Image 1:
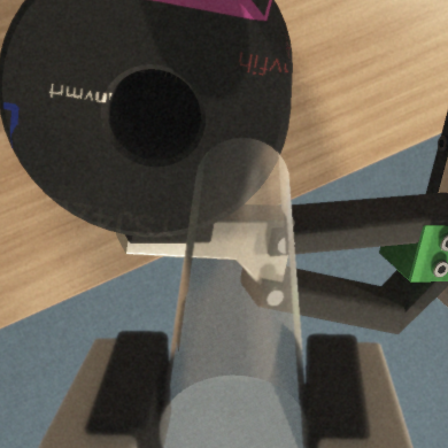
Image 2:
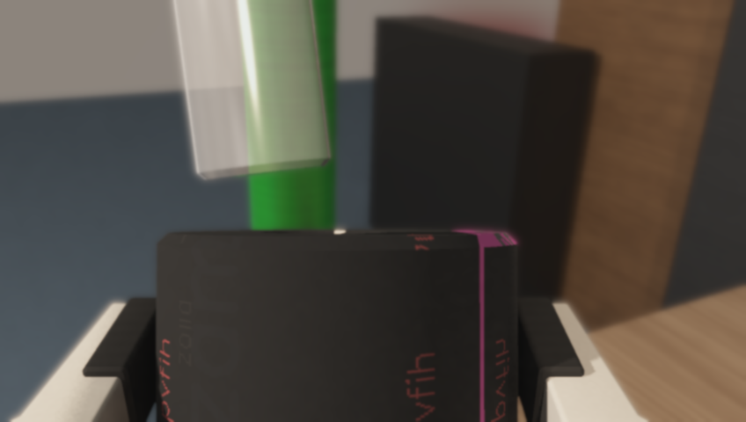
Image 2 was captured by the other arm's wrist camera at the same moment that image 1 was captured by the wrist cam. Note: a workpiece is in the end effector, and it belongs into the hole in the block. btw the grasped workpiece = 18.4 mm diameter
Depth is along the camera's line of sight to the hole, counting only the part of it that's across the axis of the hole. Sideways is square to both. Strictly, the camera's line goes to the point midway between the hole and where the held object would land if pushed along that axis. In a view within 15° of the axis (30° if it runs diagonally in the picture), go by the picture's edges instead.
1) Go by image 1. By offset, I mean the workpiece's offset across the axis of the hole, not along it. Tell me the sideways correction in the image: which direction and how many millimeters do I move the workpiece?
Left, 21.2 mm

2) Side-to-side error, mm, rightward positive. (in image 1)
21.2 mm

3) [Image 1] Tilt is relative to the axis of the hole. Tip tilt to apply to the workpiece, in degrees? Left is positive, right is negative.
-5°

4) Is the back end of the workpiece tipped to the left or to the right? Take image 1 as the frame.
right

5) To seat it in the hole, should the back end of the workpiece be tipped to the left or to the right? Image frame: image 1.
left

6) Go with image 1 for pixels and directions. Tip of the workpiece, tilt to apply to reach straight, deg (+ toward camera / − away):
-6°

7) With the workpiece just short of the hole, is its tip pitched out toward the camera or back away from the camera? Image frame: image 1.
Out toward the camera

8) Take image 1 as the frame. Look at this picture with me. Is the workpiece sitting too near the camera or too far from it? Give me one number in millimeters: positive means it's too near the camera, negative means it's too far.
-2.2 mm
